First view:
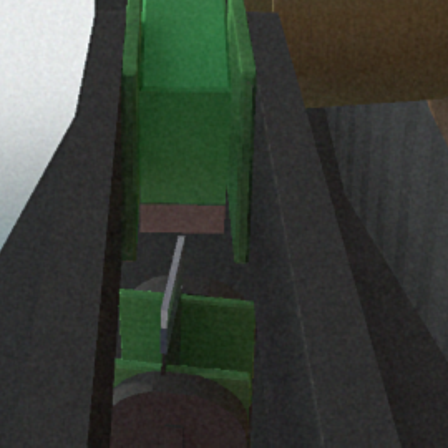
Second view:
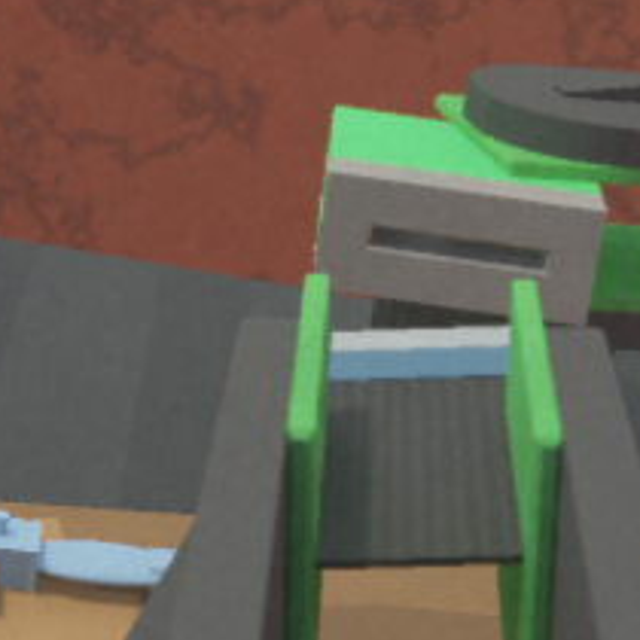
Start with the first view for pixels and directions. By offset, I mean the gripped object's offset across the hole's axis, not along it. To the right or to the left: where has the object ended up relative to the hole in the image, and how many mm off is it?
To the left, 0.8 mm
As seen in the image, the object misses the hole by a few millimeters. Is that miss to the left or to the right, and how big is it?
To the left, 0.8 mm
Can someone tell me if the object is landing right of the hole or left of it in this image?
It's landing left of it.
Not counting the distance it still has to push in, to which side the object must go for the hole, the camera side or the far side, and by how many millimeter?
To the camera side, 3.0 mm.
